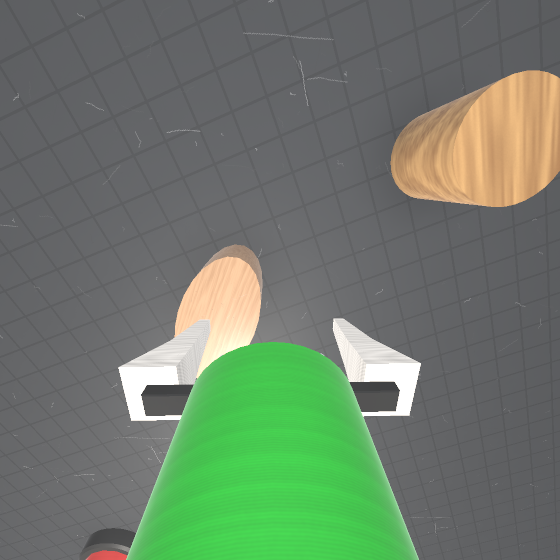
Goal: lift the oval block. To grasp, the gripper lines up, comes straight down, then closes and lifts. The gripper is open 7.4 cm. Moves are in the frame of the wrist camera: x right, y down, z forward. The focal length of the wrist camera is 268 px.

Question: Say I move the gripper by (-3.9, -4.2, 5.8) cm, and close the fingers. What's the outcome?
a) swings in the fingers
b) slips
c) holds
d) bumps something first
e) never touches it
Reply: b
